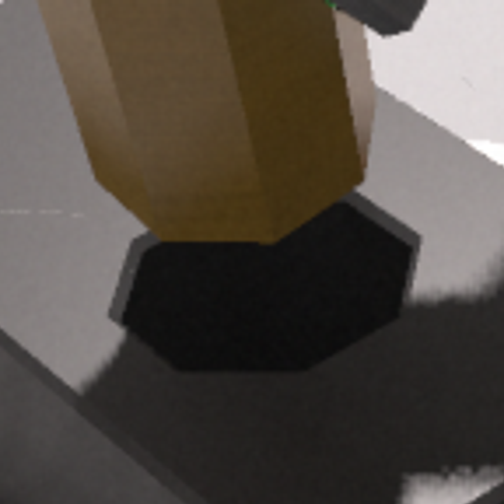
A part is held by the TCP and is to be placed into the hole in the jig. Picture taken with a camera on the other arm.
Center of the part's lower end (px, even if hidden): (239, 149)
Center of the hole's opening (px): (266, 275)
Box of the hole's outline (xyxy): [121, 192, 409, 365]
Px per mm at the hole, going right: 10.4
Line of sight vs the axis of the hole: 55.9°
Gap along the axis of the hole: 12 mm
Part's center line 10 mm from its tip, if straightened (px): (217, 47)
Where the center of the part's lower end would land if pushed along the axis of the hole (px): (261, 257)
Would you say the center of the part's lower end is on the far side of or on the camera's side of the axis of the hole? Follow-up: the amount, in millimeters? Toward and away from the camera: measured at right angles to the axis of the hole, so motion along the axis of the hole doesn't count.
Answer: 3 mm to the far side
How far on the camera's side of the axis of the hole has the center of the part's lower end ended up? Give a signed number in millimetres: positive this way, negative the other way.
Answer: -3
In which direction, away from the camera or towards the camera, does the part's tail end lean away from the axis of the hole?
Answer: Towards
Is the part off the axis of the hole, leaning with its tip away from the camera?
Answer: Yes
